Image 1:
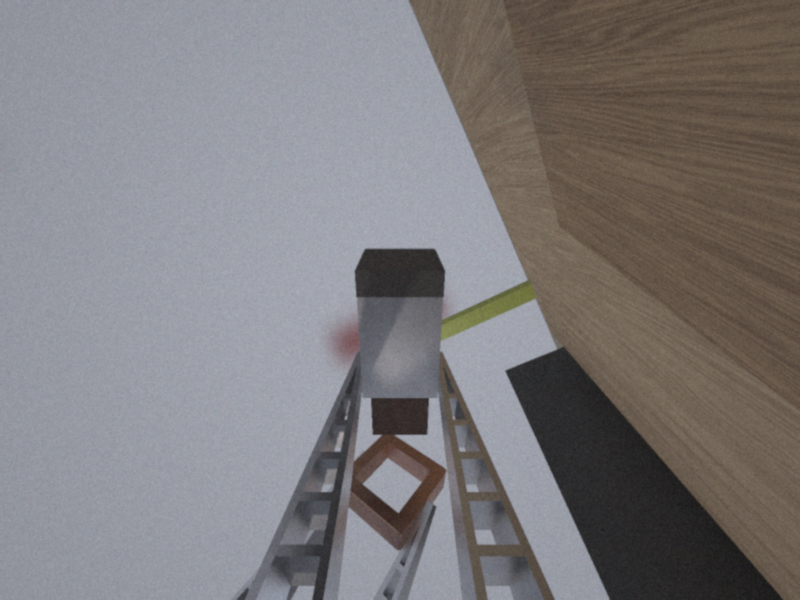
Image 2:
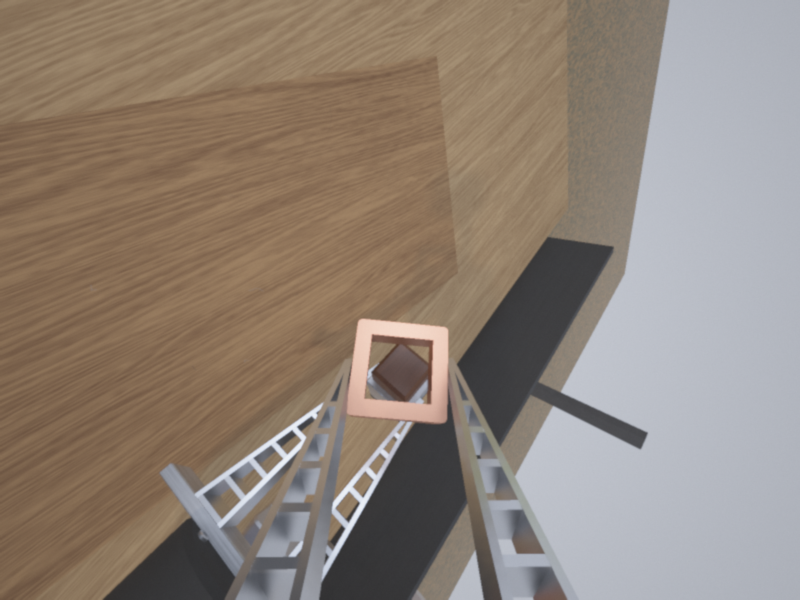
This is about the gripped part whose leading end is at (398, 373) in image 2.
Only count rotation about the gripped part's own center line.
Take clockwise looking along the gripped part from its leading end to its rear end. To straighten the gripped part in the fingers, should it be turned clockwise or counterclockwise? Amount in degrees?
Clockwise, 5 degrees
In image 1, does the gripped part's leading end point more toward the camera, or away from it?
Toward
